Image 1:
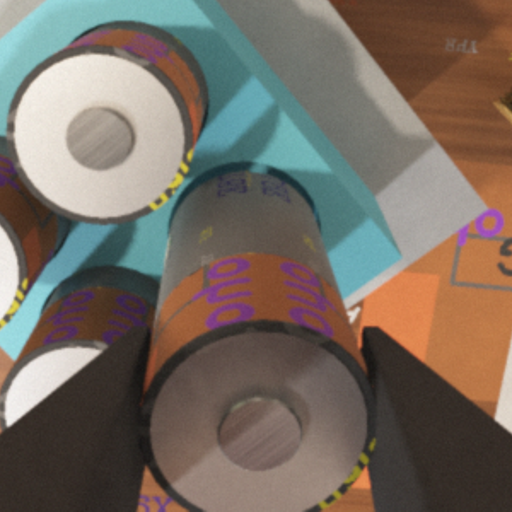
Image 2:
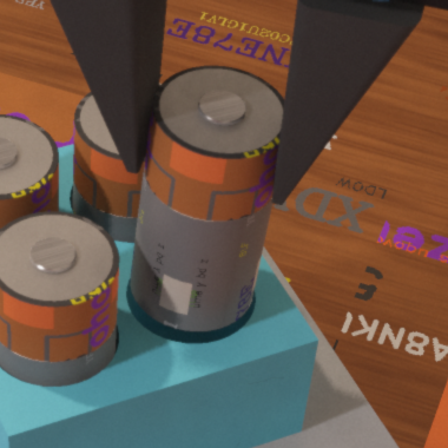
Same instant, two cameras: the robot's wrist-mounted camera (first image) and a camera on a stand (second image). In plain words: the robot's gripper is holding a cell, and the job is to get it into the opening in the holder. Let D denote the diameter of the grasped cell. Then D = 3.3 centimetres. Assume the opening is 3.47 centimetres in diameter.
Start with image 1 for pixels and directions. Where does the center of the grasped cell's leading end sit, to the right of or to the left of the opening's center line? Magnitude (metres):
left, 0.0001 m
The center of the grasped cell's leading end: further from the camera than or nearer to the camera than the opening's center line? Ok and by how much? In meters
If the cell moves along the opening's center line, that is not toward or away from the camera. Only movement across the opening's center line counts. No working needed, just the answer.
further, 0.0001 m
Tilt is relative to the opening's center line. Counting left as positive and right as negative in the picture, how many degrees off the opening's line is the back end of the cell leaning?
-3°
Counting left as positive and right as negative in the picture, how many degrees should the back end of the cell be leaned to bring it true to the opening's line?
3°
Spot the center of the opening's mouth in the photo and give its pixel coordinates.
(244, 234)
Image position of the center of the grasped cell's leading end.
(244, 242)
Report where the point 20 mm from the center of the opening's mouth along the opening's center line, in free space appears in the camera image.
(243, 276)
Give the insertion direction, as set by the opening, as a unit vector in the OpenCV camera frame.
[0.00, -0.23, 0.97]
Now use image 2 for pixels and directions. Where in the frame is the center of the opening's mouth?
(191, 295)
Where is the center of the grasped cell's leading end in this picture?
(191, 285)
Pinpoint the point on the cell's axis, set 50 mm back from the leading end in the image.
(215, 144)
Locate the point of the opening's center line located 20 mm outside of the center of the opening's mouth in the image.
(196, 241)
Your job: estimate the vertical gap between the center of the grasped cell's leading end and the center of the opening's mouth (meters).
0.0038 m
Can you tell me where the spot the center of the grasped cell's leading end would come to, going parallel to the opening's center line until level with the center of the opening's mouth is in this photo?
(190, 295)
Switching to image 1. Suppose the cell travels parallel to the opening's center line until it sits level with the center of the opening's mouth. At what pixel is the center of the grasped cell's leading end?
(244, 235)
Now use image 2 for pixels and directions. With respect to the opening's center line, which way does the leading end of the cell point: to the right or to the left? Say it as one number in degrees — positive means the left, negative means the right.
3
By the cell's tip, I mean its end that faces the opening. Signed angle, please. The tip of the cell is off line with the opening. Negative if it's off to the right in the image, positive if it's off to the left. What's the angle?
3°
